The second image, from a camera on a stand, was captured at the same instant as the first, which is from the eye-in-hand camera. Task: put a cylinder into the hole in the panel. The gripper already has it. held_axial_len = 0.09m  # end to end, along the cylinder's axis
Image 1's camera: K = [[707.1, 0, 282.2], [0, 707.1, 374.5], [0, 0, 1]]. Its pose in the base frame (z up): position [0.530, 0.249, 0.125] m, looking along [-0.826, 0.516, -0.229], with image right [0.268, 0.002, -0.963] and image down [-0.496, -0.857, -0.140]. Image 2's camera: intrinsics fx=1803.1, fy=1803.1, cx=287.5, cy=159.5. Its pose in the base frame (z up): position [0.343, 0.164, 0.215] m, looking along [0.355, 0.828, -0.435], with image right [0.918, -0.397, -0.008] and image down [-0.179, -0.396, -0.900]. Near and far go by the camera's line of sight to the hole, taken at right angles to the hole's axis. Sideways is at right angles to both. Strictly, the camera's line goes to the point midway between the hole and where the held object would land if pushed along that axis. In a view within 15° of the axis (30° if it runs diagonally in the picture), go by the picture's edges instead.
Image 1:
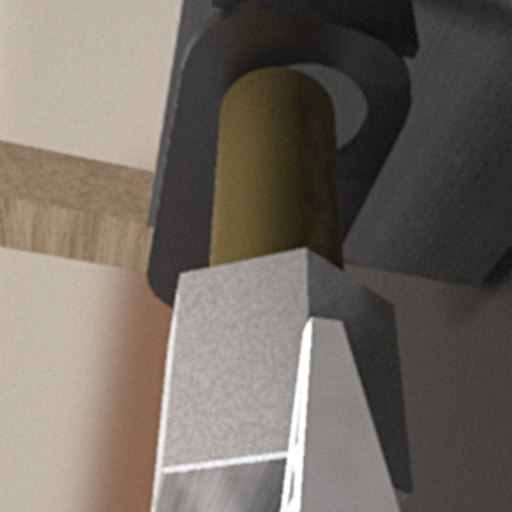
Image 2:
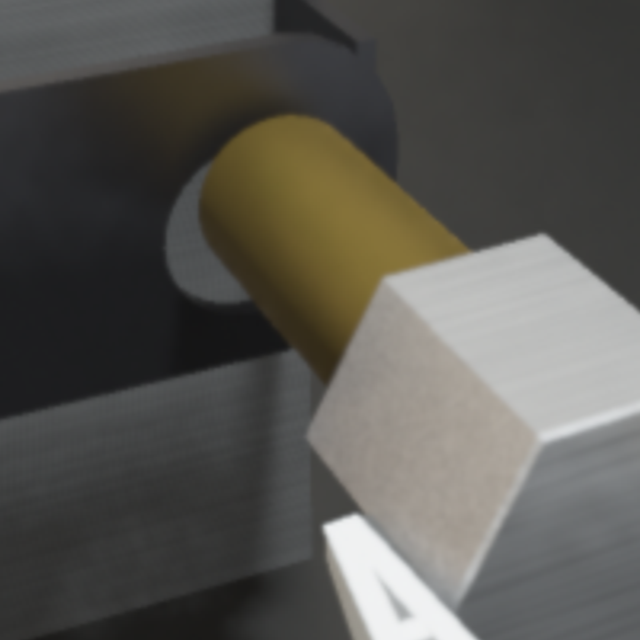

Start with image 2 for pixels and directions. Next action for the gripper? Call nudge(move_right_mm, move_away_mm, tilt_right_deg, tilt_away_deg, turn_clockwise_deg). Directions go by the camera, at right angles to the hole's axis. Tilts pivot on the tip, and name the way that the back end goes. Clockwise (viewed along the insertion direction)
nudge(-5.7, 4.2, 0, 0, 0)
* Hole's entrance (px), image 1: [305, 120]
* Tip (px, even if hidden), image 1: [277, 113]
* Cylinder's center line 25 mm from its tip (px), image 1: [277, 196]
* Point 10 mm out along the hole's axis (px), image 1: [305, 150]
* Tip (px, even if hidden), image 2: [274, 191]
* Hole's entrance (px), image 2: [255, 228]
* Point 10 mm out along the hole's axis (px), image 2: [283, 259]
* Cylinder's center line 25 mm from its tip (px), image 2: [349, 269]
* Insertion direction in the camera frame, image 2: [-0.40, -0.40, 0.83]
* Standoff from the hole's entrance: 2 mm
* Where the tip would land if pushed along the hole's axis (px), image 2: [267, 184]
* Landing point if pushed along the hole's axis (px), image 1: [277, 105]
